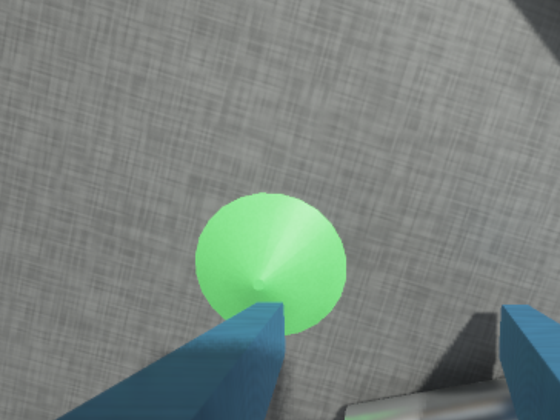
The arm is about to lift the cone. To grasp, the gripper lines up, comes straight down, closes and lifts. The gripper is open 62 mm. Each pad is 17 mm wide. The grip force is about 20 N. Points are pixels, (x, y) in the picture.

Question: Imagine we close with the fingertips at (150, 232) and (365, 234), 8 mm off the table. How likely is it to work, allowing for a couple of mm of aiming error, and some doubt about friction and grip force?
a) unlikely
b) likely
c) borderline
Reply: a
